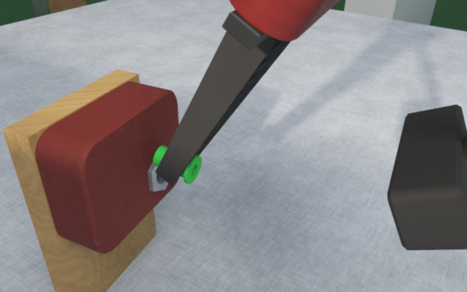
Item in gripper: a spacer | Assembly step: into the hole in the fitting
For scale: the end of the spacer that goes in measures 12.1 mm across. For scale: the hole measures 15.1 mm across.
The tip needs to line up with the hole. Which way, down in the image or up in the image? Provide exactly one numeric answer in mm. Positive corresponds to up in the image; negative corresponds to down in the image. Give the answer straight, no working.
-8
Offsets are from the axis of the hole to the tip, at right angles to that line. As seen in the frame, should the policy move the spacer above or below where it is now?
Below
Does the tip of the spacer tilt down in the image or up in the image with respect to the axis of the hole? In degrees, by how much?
5.7 degrees up
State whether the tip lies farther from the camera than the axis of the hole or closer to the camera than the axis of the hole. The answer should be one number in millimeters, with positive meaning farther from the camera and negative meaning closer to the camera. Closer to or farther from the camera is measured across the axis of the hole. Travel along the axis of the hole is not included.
-16
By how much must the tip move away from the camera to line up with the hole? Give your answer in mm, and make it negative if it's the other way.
+16
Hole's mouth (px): [163, 171]
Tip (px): [159, 155]
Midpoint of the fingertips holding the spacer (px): [171, 170]
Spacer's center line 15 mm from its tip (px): [182, 165]
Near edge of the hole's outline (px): [157, 170]
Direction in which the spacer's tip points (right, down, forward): [-0.90, -0.35, 0.28]
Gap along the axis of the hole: 3 mm
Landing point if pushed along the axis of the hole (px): [155, 154]
